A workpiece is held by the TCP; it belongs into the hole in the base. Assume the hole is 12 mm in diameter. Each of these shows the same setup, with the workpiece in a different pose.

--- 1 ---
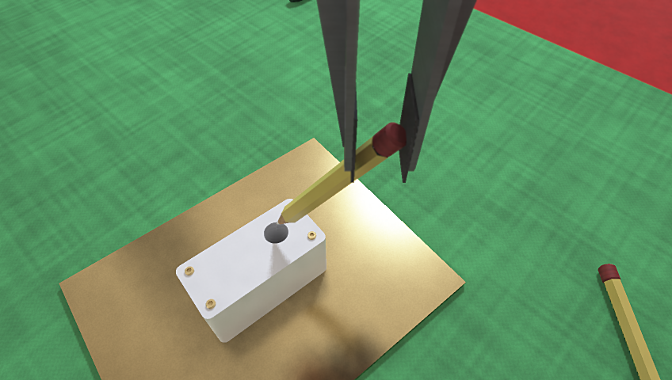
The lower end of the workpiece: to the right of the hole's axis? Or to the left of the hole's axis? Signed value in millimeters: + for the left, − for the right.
-1.5
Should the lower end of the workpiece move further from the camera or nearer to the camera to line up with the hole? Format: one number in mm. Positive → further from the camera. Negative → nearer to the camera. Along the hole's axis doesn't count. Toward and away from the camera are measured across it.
-0.7

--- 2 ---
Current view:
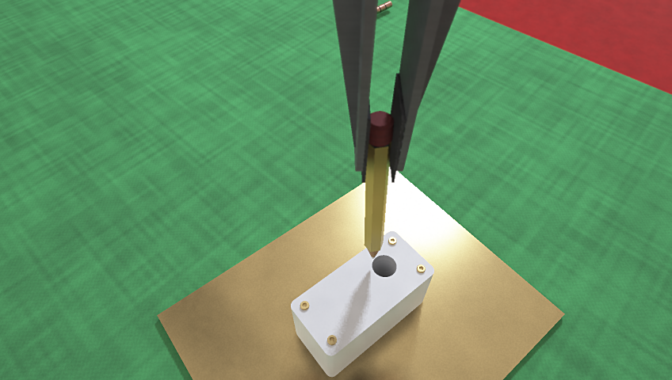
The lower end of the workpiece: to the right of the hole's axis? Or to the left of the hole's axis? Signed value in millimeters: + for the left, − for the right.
5.9
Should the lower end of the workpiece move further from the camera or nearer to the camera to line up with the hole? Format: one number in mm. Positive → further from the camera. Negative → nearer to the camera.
-0.4

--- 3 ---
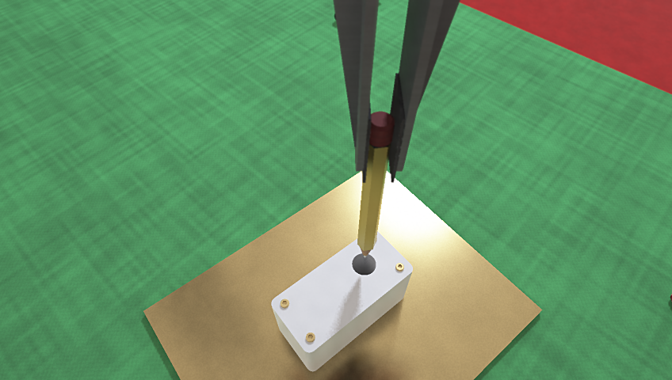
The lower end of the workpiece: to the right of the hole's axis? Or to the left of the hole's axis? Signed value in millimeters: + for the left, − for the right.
0.0
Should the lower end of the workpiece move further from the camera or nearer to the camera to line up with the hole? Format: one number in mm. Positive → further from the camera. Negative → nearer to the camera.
0.0

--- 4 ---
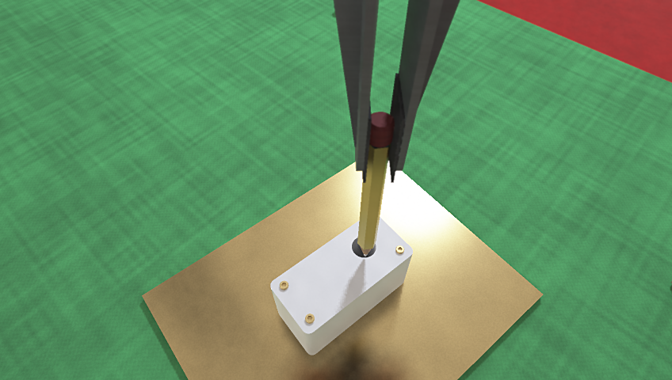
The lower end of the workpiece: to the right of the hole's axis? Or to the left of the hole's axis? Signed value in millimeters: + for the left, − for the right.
-1.1
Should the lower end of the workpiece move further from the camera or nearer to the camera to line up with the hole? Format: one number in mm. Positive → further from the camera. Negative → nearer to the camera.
5.4

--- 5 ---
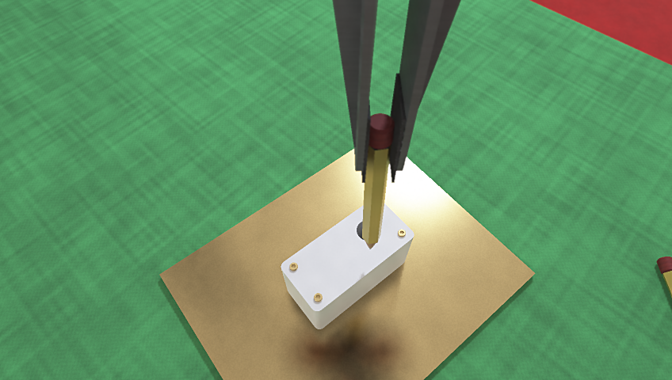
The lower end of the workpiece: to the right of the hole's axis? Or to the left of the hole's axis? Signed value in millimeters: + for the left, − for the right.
-2.6
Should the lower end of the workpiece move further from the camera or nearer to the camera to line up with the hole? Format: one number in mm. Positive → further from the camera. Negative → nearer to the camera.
14.5

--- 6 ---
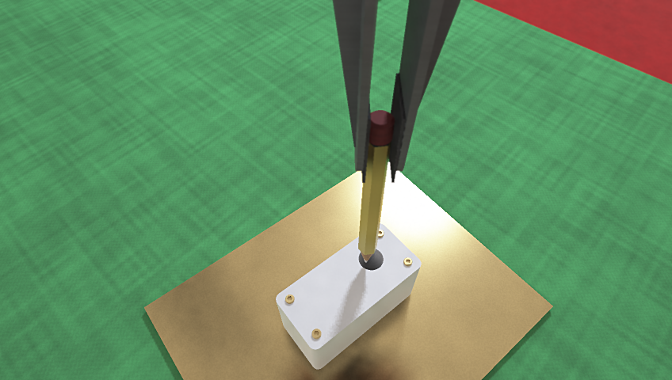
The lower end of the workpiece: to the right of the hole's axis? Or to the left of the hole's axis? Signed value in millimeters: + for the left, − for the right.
2.2
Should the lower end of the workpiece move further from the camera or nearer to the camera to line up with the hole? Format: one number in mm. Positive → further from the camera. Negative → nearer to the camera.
2.5

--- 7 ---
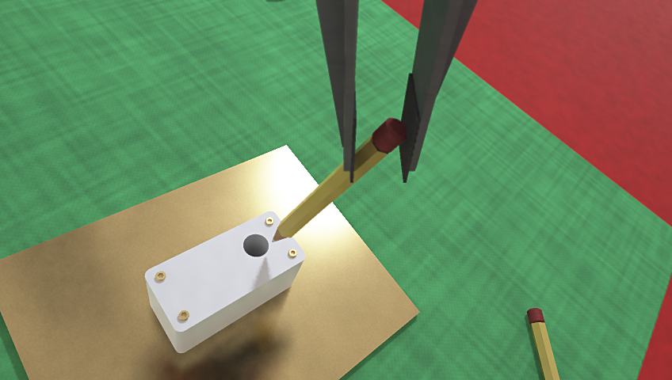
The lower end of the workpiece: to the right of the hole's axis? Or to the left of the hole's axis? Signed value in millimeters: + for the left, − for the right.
-6.8

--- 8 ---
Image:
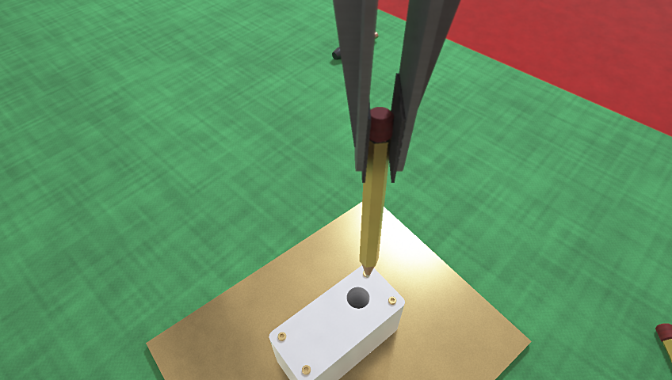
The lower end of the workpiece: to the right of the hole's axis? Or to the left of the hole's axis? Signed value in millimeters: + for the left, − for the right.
-3.6
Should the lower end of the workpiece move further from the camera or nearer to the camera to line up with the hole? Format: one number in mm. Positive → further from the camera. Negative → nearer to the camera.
2.3
